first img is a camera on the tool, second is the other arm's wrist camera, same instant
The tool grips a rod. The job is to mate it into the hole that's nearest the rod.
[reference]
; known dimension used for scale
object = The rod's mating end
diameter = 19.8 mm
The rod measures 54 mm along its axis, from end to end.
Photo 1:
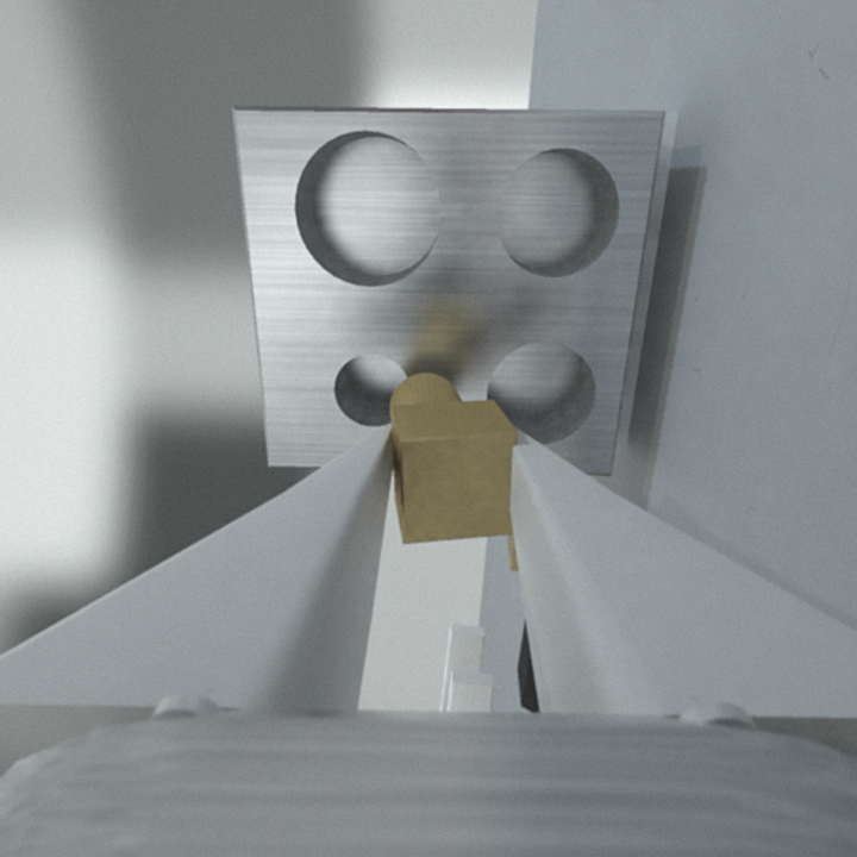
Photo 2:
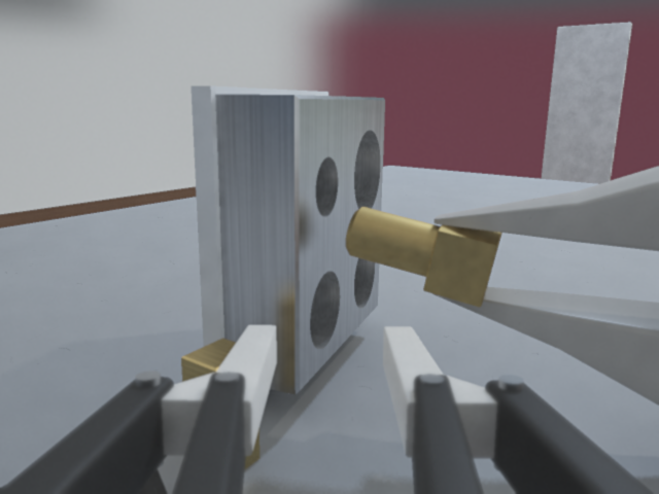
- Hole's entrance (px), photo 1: [372, 391]
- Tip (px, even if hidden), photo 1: [423, 404]
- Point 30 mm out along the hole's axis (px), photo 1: [358, 429]
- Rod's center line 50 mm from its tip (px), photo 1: [455, 481]
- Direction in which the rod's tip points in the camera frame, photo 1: [-0.14, -0.35, 0.93]
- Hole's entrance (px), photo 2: [327, 187]
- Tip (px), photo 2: [352, 230]
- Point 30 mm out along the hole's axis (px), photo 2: [402, 192]
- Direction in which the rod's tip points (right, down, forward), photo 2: [-0.92, -0.26, 0.28]
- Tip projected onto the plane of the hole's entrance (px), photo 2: [327, 227]
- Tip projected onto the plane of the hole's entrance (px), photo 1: [425, 392]
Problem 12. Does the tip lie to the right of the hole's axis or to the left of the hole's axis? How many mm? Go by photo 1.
Right, 15.6 mm
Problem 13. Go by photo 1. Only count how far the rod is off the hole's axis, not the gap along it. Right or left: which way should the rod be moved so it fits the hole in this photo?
left
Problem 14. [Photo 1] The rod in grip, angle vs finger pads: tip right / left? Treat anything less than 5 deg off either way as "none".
Left
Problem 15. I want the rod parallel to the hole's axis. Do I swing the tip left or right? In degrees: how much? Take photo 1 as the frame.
Right, 9 deg
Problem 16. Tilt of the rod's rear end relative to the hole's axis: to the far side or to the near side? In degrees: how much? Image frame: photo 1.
Near side, 4 deg
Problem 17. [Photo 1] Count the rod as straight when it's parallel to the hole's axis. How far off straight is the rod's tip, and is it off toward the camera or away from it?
4°, away from the camera
